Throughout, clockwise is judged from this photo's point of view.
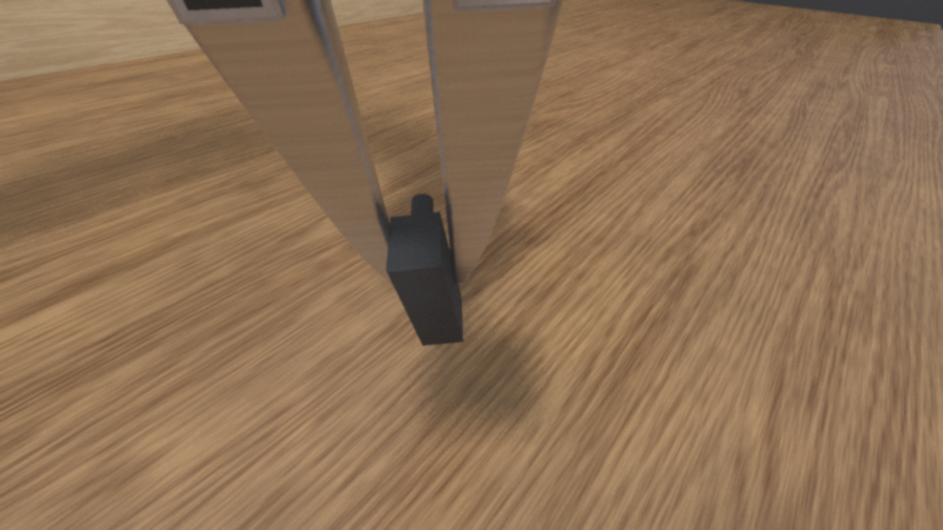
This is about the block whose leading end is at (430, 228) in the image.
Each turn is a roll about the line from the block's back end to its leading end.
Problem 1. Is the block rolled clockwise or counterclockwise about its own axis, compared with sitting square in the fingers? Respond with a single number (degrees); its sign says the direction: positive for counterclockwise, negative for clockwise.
5
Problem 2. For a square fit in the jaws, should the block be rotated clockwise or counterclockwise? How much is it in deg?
5 degrees clockwise
